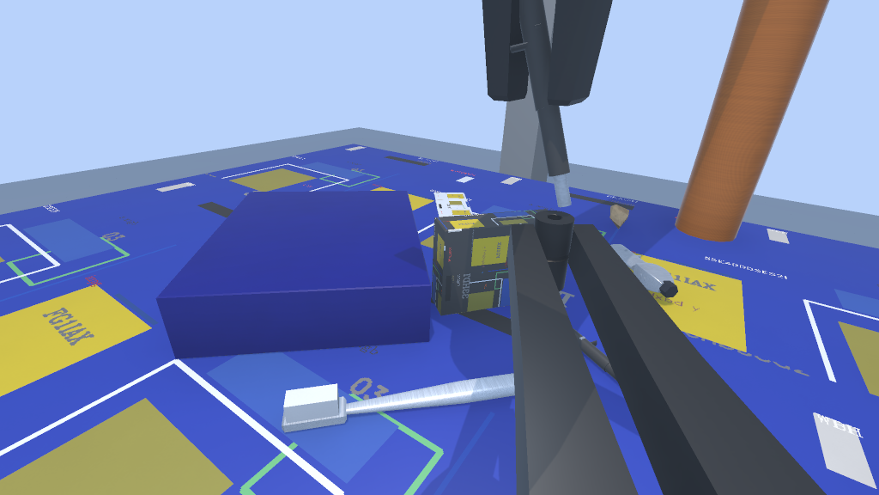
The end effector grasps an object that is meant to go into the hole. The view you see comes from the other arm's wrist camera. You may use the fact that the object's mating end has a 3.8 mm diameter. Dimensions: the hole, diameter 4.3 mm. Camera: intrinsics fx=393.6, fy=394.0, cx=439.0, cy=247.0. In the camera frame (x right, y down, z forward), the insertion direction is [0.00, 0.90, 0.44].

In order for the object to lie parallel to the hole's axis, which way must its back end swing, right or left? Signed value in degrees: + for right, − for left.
17
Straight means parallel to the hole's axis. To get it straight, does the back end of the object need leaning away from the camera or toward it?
Toward the camera
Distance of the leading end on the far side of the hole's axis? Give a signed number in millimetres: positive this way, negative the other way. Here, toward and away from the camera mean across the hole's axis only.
2
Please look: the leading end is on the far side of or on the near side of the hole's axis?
Far side
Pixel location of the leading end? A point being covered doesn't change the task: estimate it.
(564, 205)
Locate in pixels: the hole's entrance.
(554, 217)
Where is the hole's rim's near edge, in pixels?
(554, 219)
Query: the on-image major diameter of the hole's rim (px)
15 px
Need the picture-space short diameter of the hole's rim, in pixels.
5 px
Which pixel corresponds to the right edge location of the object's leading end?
(571, 204)
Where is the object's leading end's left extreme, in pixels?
(558, 206)
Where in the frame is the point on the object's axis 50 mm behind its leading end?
(533, 21)
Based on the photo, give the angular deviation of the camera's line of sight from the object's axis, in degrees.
80°
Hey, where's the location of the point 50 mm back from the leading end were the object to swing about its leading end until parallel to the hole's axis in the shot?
(593, 3)
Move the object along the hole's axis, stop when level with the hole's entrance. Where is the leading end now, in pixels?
(563, 215)
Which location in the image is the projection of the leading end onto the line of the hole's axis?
(555, 207)
